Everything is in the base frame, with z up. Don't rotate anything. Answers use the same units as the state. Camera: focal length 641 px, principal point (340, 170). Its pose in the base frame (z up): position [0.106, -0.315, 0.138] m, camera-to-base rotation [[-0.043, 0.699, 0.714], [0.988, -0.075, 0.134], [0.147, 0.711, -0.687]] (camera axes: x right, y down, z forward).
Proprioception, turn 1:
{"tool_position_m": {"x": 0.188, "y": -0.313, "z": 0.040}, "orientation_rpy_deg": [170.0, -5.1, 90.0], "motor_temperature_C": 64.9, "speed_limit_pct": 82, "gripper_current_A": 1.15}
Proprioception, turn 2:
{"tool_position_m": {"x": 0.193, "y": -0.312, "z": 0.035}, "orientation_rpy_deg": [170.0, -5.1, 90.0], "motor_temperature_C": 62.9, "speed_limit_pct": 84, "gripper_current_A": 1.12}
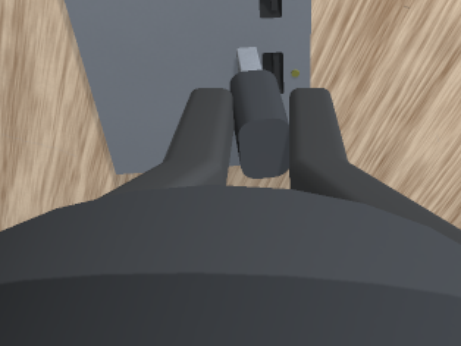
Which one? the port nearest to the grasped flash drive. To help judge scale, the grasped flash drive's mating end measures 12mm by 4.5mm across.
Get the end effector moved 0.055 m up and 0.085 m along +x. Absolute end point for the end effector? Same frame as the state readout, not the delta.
{"x": 0.278, "y": -0.312, "z": 0.090}
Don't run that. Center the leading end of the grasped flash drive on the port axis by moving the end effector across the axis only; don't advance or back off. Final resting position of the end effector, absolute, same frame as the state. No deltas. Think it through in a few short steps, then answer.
Now at {"x": 0.193, "y": -0.312, "z": 0.035}
Move by {"x": 0.003, "y": 0.006, "z": 0.000}
x: 0.193 + 0.003 = 0.196
y: -0.312 + 0.006 = -0.306
z: 0.035 + 0.000 = 0.035
Final answer: {"x": 0.196, "y": -0.306, "z": 0.035}
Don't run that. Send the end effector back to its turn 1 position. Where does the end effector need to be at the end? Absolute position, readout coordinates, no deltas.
{"x": 0.188, "y": -0.313, "z": 0.040}
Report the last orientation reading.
[170.0, -5.1, 90.0]
